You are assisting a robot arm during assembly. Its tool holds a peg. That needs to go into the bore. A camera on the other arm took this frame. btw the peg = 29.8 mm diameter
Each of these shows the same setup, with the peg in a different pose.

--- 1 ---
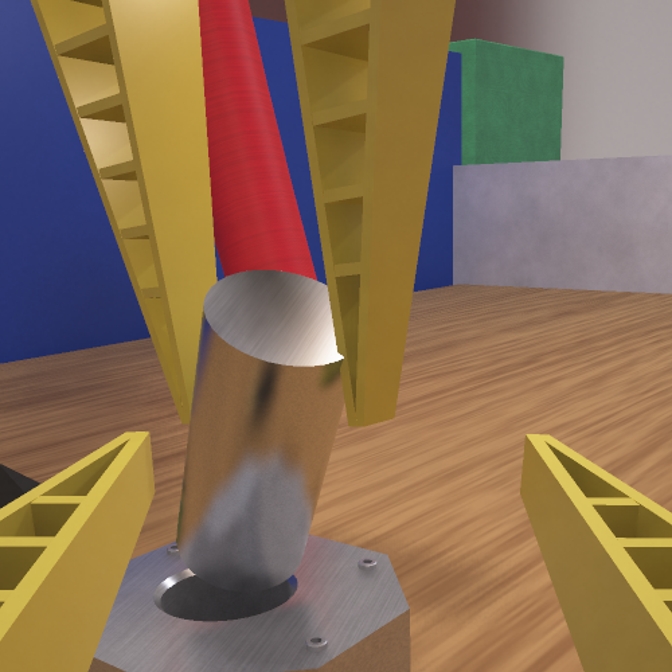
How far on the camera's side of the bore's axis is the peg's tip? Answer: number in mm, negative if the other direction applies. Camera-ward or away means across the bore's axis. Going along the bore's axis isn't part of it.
-3.9
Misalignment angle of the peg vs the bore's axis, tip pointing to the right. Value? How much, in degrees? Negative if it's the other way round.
-10
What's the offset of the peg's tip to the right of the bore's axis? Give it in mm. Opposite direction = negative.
+4.3
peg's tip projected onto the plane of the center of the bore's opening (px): (244, 580)
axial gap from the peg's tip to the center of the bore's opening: 10.0 mm

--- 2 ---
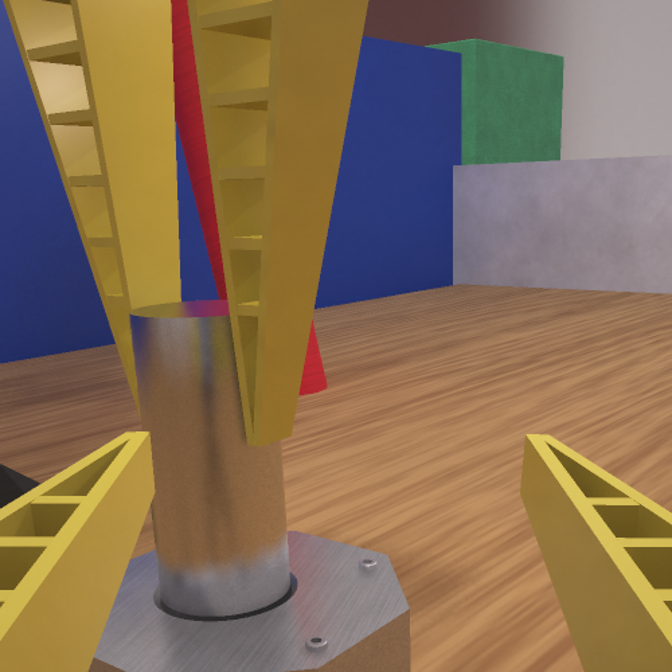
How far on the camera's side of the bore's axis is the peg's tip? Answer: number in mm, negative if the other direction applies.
0.0
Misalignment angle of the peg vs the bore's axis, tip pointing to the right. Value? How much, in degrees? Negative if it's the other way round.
0
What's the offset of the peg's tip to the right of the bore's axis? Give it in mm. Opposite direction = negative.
0.0
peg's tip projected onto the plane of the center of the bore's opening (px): (226, 588)
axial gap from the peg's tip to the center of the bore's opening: 0.3 mm

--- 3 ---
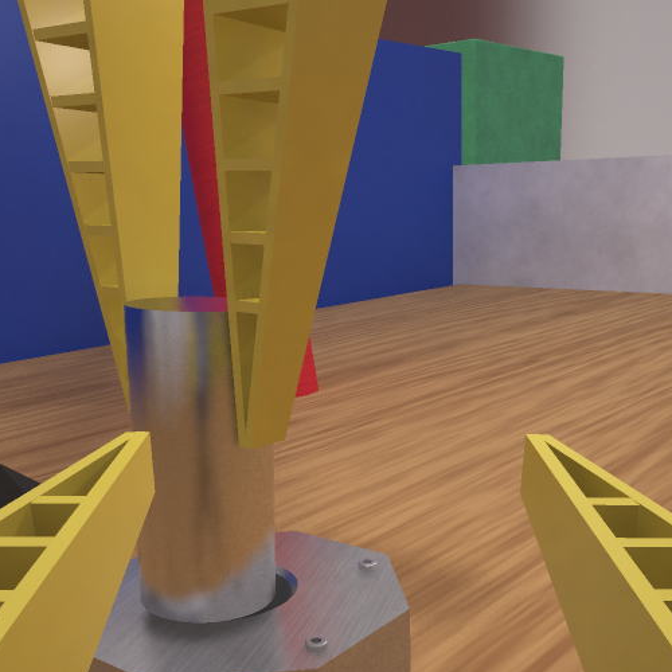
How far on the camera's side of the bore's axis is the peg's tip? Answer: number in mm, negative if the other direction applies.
+5.9
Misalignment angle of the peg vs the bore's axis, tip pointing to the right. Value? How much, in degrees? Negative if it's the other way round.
-3
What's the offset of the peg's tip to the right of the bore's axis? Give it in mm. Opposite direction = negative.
-4.0
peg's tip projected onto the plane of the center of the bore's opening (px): (209, 601)
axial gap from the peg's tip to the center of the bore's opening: 2.0 mm

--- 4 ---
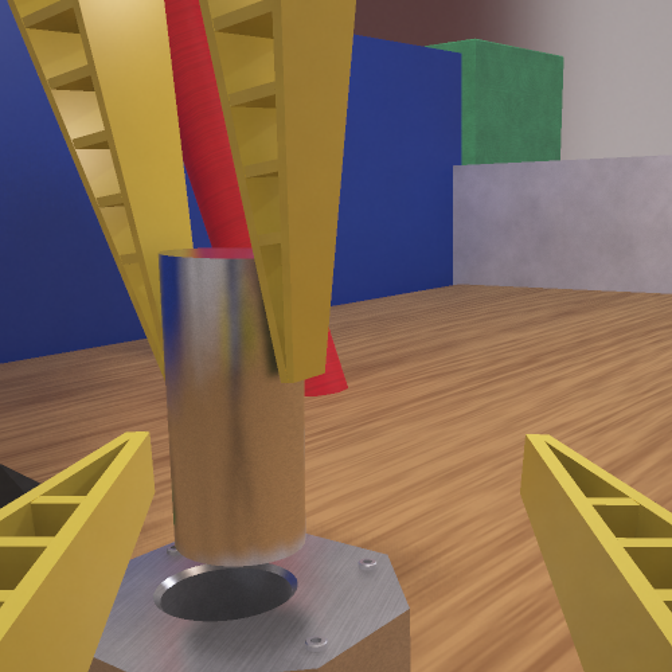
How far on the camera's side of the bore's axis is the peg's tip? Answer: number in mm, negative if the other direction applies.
-0.8
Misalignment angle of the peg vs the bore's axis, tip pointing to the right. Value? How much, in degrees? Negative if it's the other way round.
-2
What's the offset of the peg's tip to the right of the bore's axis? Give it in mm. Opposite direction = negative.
+4.3
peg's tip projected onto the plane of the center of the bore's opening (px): (244, 585)
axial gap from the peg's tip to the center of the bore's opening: 11.4 mm
